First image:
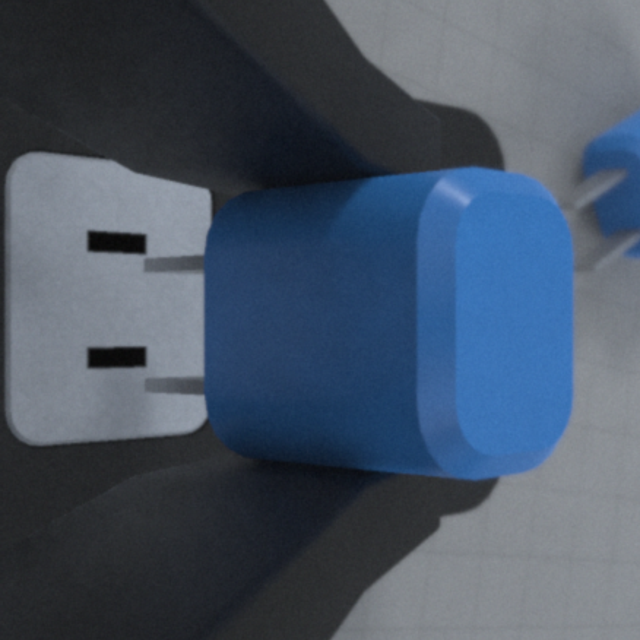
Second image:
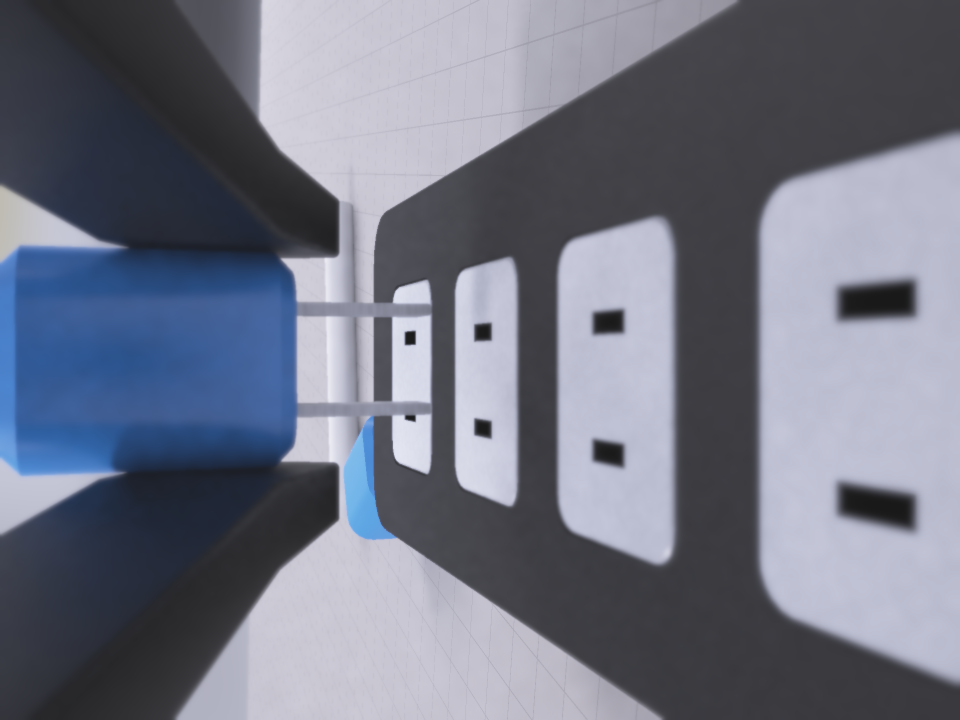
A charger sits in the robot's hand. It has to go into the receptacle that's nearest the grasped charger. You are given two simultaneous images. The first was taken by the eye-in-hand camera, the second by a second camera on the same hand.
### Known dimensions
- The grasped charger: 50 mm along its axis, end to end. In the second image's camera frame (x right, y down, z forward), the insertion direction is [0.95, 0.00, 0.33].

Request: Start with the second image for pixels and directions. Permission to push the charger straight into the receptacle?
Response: No. Move the charger 3 mm down in the image and 1 mm toward the camera. Then guide it straight in.
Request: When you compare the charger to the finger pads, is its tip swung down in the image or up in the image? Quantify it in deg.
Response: 0°
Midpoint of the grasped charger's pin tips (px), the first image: (168, 325)
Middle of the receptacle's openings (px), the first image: (117, 300)
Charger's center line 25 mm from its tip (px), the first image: (320, 324)
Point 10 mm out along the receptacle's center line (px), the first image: (170, 299)
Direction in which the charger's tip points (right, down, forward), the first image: [-0.80, 0.00, 0.60]
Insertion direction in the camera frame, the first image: [-0.80, 0.00, 0.60]
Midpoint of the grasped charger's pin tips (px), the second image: (425, 359)
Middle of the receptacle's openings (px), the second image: (482, 380)
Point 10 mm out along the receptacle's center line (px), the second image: (409, 380)
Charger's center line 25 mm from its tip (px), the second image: (230, 359)
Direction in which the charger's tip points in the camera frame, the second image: [0.95, 0.00, 0.33]
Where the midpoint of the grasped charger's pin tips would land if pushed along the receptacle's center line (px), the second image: (479, 359)
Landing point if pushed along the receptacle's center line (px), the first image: (129, 325)
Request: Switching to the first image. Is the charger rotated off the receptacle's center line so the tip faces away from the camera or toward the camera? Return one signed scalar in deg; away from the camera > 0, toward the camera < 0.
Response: 0
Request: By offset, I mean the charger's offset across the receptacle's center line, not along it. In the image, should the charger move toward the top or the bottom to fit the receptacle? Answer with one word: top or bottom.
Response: top
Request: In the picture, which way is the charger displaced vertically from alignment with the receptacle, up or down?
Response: Down
